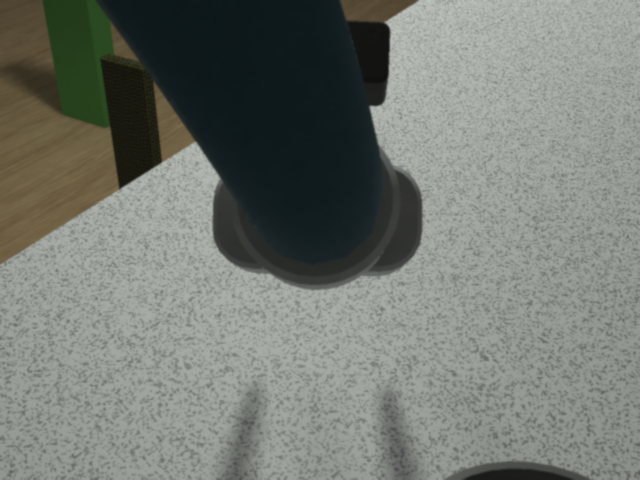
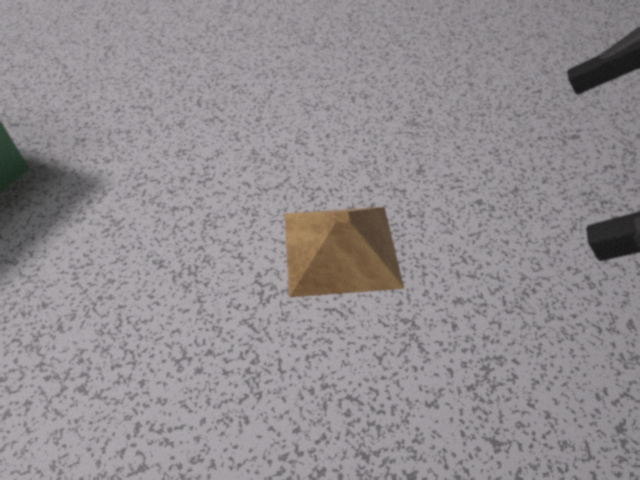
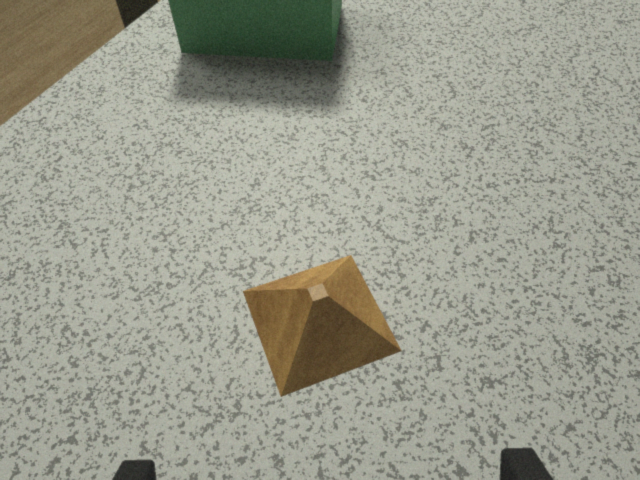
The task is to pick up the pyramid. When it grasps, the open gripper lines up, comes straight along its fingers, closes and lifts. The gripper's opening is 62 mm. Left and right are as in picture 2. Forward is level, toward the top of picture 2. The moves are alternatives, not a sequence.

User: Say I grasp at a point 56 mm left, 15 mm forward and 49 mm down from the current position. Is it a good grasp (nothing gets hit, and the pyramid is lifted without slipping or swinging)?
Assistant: No

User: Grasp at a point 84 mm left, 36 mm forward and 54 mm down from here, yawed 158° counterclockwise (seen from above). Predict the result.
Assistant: The fingers miss it, and close on air.

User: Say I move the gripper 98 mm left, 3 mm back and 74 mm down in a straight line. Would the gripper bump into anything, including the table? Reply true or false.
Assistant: true
